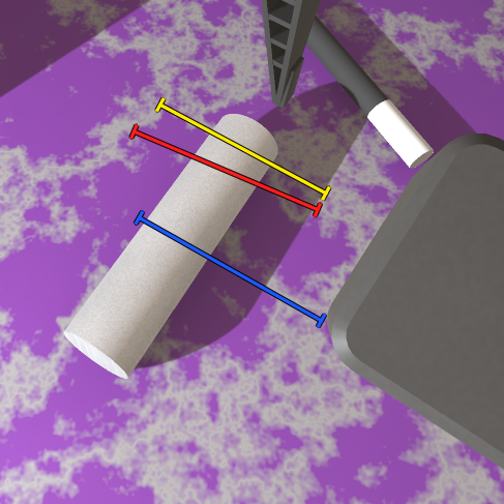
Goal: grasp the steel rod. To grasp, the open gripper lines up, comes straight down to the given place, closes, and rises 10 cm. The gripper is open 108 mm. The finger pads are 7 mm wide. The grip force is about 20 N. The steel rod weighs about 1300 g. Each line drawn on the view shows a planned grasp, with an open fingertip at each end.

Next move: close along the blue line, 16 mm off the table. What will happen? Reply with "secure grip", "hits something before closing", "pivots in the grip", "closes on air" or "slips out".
secure grip
